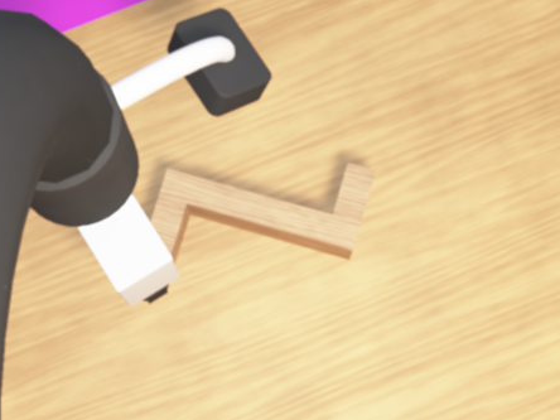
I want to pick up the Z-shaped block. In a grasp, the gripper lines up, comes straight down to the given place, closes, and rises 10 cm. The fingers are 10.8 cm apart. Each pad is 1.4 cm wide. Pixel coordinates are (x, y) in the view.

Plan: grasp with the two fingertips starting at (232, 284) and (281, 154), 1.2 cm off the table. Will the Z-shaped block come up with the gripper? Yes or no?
Yes
